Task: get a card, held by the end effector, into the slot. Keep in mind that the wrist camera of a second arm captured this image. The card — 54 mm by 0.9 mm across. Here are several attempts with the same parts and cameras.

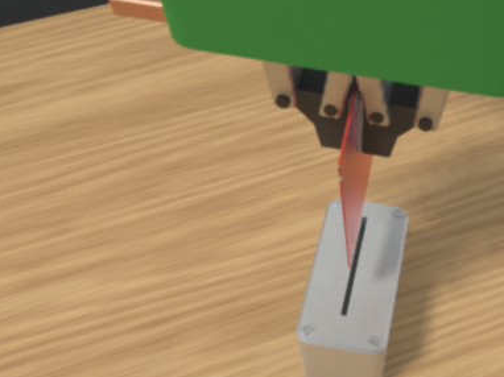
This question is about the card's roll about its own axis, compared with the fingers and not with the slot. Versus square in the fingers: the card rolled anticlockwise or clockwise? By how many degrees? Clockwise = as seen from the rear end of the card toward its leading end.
0.0°

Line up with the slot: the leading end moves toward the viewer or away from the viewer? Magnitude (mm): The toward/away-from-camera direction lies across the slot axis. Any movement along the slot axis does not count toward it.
8 mm toward

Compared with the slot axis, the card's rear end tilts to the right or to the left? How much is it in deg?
1.8° left

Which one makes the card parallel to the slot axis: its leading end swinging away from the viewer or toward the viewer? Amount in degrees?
10.4° toward

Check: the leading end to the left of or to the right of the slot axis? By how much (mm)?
2 mm right
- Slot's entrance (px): (354, 264)

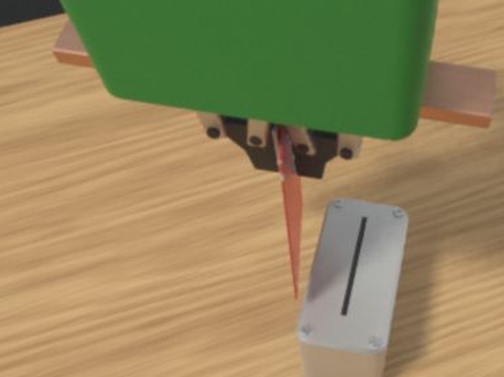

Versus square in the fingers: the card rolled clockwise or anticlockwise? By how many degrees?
10.6° anticlockwise

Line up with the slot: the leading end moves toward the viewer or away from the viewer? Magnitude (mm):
4 mm toward

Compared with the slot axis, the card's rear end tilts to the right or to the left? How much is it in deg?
1.2° right

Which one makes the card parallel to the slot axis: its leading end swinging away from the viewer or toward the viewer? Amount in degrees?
3.3° away

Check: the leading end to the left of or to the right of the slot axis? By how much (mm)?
26 mm left
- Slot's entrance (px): (354, 264)

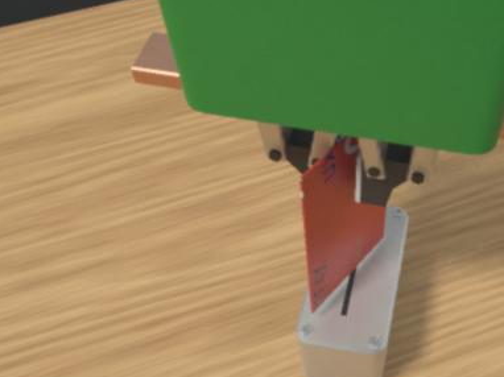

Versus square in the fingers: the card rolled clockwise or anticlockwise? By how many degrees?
26.5° clockwise

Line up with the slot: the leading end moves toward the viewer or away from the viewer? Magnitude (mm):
9 mm away

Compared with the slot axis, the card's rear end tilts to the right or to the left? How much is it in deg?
0.6° right

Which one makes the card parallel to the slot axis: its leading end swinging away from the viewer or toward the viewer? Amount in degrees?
4.3° away

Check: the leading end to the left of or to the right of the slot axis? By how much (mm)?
3 mm left
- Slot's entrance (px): (354, 264)

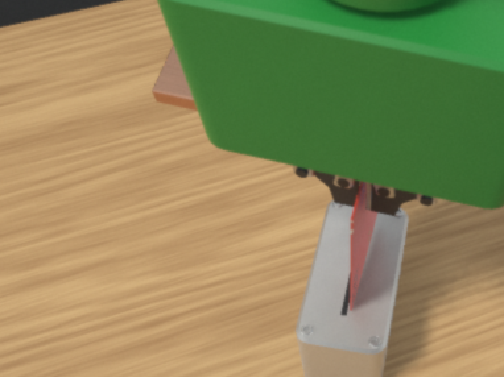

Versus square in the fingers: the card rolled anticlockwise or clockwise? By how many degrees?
0.0°

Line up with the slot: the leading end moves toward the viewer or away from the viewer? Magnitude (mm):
1 mm toward

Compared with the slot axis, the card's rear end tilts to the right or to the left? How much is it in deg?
0.2° right

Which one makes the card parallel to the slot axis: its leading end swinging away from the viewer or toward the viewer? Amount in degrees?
6.4° toward

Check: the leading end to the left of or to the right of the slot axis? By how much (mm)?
5 mm right
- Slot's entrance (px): (354, 264)

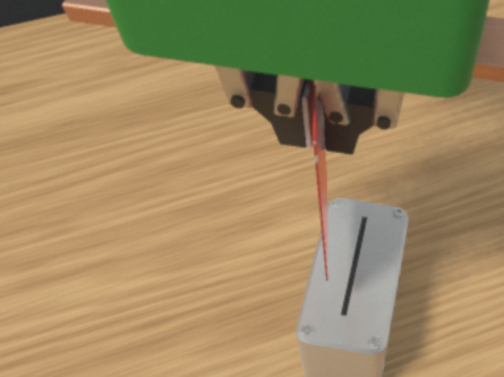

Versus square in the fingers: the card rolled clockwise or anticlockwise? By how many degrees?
11.5° anticlockwise

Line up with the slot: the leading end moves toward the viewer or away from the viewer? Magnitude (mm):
3 mm toward

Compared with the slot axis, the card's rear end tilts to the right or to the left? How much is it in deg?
0.5° left

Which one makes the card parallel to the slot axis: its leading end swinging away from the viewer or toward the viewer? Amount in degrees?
1.2° toward

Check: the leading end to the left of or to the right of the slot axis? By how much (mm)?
12 mm left
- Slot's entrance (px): (354, 264)

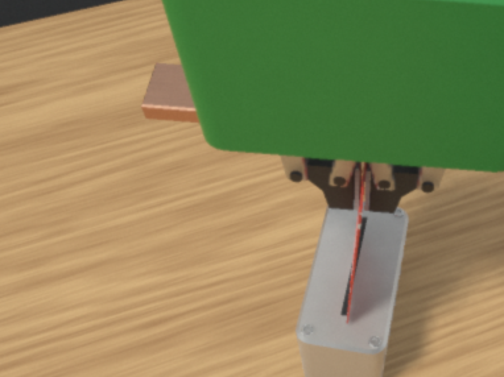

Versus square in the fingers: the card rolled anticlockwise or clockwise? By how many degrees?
0.0°

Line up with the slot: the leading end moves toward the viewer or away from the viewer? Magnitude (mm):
6 mm away

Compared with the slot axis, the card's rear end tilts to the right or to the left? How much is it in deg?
3.1° right

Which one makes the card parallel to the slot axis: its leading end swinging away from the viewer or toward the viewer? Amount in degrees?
0.5° toward

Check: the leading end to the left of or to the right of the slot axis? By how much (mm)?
1 mm left
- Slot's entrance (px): (354, 264)

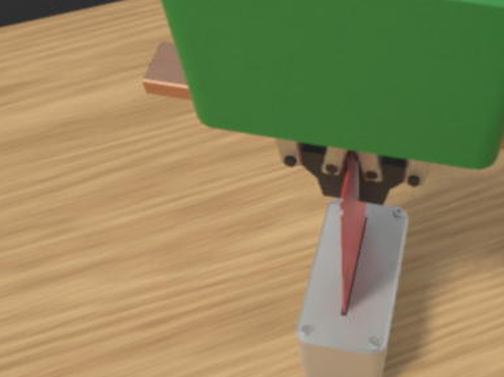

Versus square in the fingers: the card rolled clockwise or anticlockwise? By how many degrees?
0.0°

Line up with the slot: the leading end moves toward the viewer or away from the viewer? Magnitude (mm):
0 mm

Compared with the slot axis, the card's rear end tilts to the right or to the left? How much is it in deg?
0.0°

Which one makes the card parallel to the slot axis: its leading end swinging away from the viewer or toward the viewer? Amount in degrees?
0.0°

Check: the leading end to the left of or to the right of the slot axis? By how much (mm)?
0 mm
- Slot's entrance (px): (354, 264)

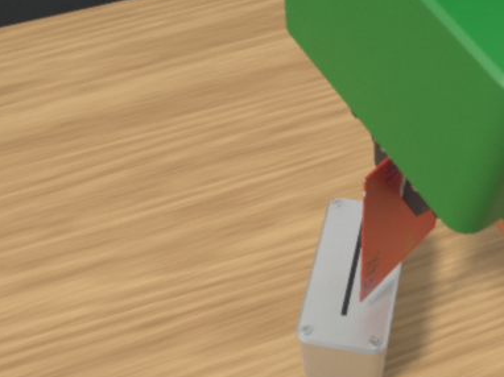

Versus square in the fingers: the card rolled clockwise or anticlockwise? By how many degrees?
14.3° anticlockwise

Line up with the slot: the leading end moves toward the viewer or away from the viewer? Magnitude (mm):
3 mm away

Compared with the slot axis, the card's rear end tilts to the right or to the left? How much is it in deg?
0.0°

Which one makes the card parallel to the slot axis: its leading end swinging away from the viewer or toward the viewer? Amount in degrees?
0.0°

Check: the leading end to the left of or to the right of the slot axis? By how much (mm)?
21 mm right
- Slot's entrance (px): (354, 264)
